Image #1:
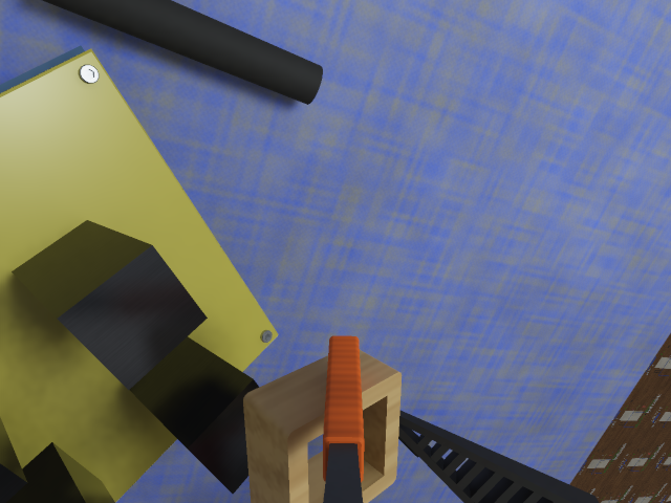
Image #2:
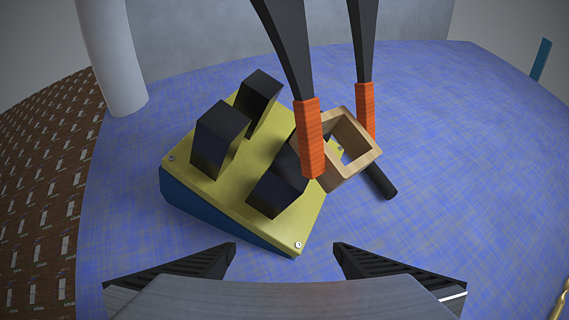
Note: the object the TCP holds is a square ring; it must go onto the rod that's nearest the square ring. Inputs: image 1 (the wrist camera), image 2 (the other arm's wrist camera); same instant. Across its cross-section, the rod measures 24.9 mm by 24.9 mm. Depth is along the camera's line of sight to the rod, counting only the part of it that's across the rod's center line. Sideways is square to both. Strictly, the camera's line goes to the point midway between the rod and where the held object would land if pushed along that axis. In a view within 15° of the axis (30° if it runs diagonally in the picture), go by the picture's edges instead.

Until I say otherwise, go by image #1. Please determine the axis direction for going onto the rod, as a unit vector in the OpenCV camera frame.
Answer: [-0.68, -0.17, 0.72]
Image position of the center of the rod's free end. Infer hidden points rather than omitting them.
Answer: x=243, y=437
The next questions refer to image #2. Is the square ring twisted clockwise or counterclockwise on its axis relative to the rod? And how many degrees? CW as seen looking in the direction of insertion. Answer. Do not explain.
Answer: clockwise, 27°
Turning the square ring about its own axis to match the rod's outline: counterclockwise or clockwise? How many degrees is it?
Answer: counterclockwise, 27°
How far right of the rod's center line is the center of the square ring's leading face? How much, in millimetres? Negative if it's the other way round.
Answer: +10.3
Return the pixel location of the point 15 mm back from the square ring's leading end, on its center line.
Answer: x=342, y=140
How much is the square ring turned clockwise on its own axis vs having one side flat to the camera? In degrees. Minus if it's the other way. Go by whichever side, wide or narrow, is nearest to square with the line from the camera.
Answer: +14
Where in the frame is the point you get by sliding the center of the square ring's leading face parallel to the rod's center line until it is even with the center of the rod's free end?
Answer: x=312, y=171
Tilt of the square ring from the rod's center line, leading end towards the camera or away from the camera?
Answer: away
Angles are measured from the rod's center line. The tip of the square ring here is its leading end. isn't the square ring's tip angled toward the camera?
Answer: no
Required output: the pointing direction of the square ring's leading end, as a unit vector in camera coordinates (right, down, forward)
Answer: [-0.32, 0.50, 0.80]
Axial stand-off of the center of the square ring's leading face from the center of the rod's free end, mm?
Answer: 19.6 mm
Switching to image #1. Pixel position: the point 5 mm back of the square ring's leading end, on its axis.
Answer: x=316, y=433
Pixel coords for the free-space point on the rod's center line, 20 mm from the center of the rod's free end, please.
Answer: x=284, y=471
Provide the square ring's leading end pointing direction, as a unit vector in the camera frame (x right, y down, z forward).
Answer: [-0.66, -0.24, 0.71]
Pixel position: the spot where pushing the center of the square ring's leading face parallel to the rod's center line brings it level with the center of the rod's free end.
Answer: x=262, y=395
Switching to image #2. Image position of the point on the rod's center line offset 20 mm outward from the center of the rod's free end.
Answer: x=309, y=149
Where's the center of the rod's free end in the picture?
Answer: x=293, y=167
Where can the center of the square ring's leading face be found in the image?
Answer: x=329, y=155
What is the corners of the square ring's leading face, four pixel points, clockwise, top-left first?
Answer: x=287, y=141, x=330, y=123, x=365, y=168, x=326, y=195
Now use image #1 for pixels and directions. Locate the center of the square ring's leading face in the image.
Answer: x=304, y=423
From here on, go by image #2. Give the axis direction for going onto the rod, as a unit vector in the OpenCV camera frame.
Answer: [-0.40, 0.51, 0.77]
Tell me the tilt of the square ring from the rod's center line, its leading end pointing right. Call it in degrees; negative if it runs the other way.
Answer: +3
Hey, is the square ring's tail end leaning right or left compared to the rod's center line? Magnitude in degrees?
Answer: left, 3°
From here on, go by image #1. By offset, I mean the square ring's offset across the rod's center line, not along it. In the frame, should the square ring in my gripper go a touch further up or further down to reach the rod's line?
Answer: down
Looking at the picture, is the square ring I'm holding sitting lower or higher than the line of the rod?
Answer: higher
